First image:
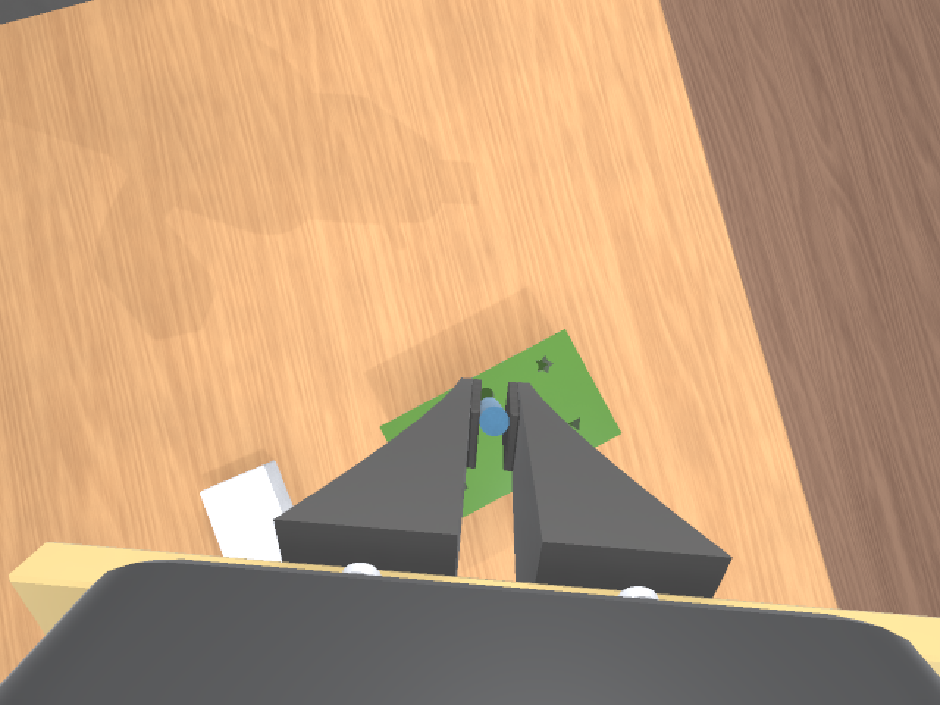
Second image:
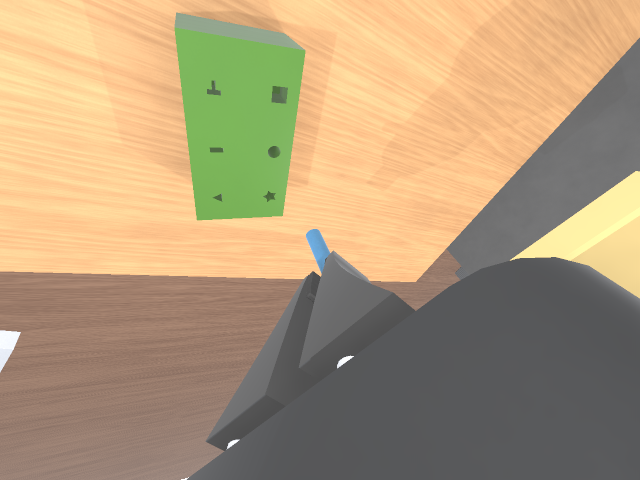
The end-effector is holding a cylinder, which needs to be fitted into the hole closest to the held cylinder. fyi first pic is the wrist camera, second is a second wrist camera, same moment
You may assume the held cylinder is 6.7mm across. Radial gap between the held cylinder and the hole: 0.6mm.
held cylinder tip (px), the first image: (489, 407)
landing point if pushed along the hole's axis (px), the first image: (484, 395)
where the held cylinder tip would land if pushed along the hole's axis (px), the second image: (274, 151)
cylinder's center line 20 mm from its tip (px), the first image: (491, 413)
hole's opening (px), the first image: (486, 395)
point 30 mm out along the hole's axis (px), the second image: (285, 177)
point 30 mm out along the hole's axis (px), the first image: (487, 398)
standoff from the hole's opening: 77 mm
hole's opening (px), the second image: (274, 152)
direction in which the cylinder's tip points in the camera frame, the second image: [-0.32, -0.68, 0.66]
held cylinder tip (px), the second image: (313, 234)
